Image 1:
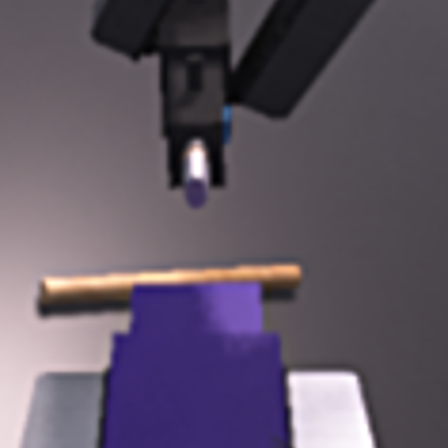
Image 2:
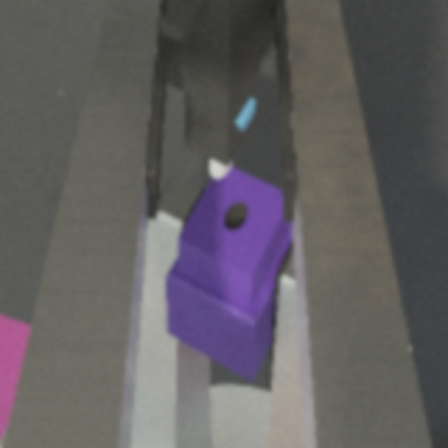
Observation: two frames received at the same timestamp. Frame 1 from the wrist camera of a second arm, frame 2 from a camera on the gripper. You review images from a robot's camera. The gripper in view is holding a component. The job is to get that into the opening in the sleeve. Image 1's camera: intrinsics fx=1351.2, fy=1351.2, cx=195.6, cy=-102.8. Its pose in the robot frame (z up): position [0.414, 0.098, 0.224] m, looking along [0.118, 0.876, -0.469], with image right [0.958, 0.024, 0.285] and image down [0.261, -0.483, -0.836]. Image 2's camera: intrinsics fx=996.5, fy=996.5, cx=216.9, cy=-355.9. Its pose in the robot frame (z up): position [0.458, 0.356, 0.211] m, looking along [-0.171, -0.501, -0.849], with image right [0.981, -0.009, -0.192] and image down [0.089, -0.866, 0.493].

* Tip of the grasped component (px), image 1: (196, 192)
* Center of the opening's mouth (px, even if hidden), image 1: (196, 340)
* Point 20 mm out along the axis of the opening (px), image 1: (196, 218)
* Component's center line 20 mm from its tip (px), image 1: (196, 96)
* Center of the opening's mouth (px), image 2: (235, 216)
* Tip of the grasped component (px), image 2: (221, 165)
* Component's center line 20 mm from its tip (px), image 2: (223, 67)
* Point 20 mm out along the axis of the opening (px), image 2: (237, 128)
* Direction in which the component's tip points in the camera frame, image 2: [-0.01, 0.90, 0.43]
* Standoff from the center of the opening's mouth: 18.0 mm
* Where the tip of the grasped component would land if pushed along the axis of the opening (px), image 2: (220, 244)
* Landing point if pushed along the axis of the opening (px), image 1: (196, 300)

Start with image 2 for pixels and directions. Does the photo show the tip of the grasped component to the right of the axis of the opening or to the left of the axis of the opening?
Left

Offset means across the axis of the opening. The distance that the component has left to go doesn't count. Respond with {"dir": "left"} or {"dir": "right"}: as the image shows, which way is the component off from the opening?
{"dir": "left"}

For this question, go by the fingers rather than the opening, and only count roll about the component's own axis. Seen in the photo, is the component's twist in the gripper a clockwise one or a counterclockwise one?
It's a clockwise twist.

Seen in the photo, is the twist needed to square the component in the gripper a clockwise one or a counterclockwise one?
It's a counterclockwise twist.

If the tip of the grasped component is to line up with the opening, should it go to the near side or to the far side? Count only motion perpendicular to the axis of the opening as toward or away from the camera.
Far side

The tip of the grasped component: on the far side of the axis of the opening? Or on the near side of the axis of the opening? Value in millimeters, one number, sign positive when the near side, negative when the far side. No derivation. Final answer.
4.7

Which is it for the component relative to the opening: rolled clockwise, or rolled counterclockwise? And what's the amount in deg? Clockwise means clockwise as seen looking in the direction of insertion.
Clockwise, 1°

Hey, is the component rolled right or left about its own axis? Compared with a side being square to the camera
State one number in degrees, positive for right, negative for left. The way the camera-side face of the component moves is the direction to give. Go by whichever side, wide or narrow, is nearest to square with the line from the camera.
-28

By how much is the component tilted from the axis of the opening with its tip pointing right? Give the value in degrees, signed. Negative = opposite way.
0
